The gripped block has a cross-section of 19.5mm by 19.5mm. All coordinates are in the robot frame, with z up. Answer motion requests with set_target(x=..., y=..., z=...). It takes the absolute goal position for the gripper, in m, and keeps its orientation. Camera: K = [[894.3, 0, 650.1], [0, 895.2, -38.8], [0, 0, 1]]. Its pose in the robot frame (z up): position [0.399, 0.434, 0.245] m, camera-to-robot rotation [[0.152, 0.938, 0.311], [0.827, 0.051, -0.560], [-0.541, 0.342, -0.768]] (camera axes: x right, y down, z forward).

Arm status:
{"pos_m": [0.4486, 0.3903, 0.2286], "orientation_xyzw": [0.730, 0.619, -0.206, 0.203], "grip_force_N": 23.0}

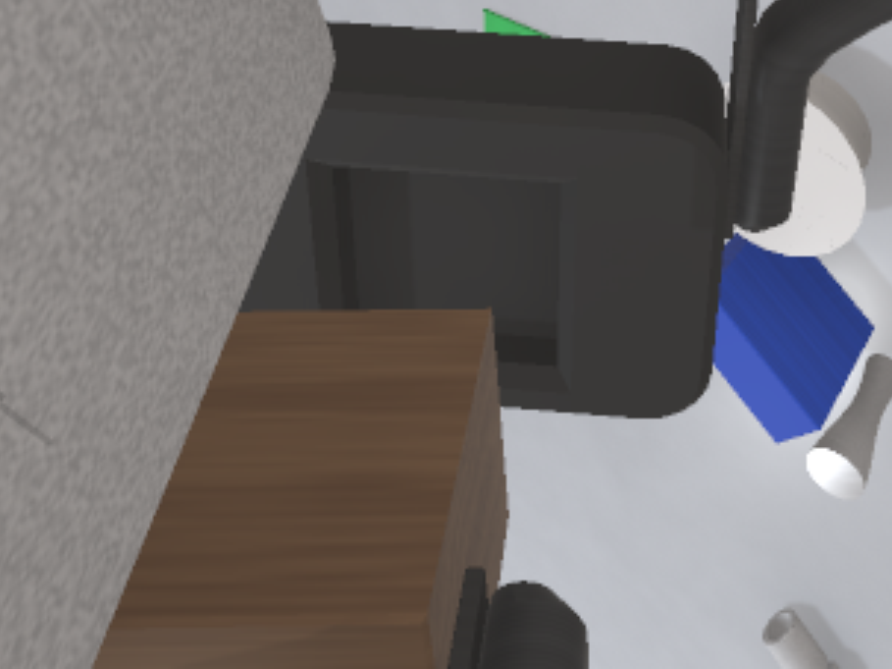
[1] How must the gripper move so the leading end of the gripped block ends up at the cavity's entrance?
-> set_target(x=0.4540, y=0.3783, z=0.2107)

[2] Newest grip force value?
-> 23.0 N
